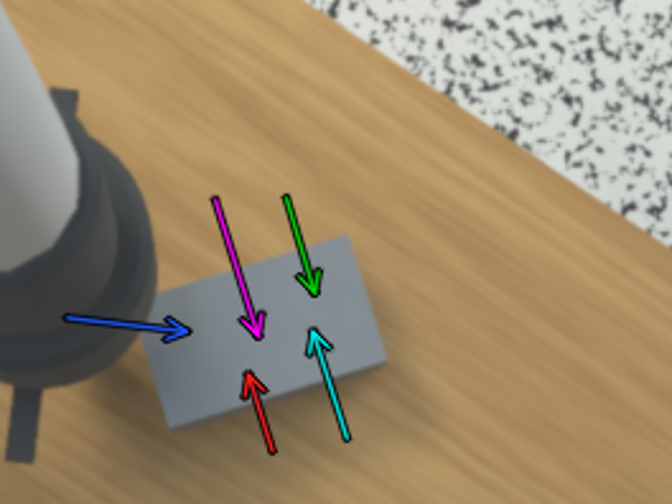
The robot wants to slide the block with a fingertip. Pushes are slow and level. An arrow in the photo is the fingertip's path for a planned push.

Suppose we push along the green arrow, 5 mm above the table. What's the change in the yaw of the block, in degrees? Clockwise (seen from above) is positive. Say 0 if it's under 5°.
24
